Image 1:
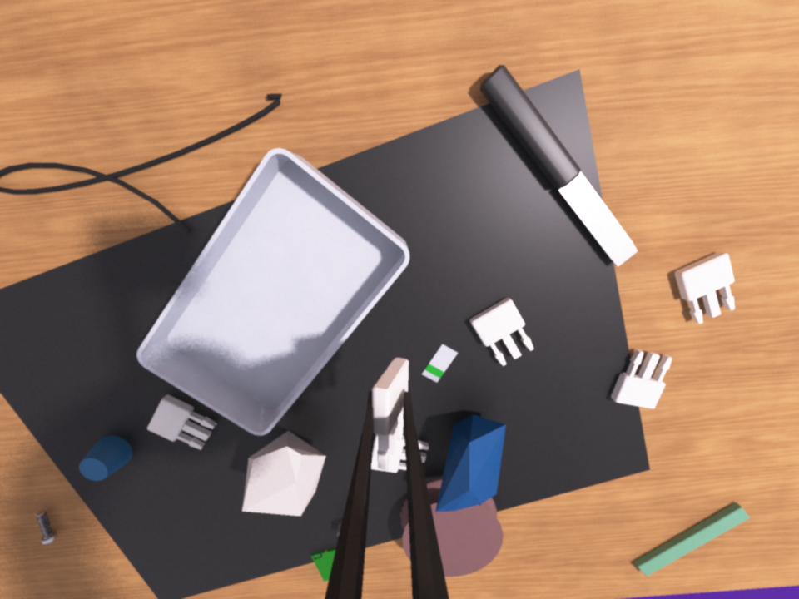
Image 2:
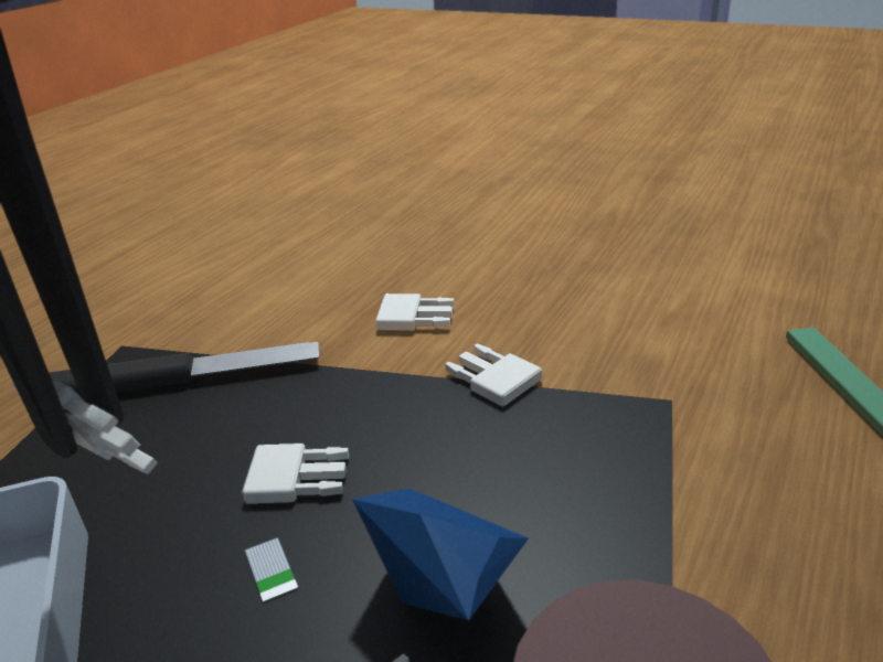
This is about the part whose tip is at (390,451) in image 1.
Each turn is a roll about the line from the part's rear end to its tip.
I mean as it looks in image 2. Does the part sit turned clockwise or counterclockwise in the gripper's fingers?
Counterclockwise
